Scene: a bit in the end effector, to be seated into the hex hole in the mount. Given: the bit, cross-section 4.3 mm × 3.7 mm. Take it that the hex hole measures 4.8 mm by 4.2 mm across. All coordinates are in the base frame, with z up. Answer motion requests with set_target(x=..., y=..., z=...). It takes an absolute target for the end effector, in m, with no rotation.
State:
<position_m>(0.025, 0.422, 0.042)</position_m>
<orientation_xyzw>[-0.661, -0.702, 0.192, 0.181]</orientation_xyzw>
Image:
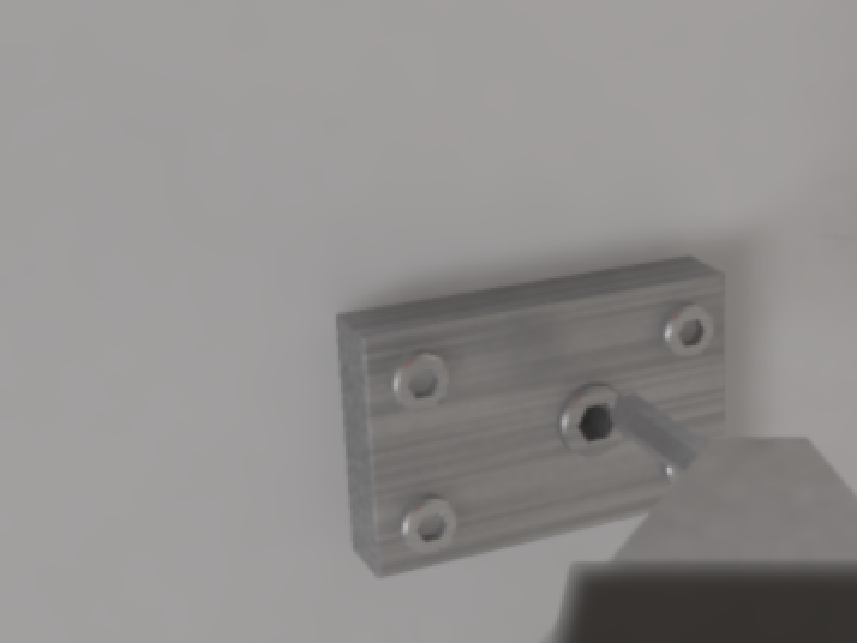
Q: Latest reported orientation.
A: [-0.661, -0.702, 0.192, 0.181]
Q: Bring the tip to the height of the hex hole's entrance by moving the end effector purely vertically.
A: set_target(x=0.025, y=0.422, z=0.033)
